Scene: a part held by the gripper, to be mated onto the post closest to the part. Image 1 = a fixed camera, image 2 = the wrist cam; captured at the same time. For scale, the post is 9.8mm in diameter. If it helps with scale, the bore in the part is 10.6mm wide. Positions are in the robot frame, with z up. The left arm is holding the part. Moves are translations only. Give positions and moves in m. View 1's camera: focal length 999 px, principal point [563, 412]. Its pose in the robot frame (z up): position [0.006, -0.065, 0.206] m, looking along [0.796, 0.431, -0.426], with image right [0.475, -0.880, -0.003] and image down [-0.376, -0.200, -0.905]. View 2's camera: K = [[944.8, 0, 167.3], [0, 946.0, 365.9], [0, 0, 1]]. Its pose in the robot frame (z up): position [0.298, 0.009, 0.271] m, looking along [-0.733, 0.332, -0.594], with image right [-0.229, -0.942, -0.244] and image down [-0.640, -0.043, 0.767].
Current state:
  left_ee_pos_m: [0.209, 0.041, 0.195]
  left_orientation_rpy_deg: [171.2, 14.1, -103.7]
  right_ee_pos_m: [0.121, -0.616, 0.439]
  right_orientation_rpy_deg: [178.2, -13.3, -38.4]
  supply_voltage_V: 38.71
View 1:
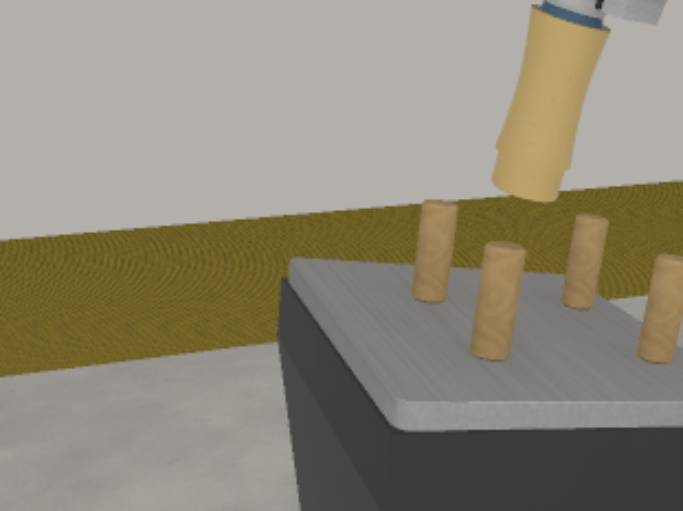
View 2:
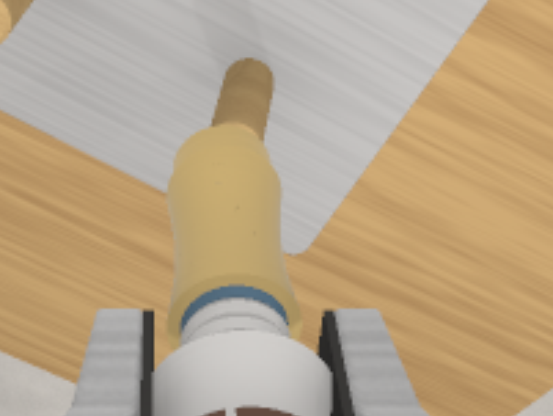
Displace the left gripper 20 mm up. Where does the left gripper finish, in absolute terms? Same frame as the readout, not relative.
[0.209, 0.041, 0.215]
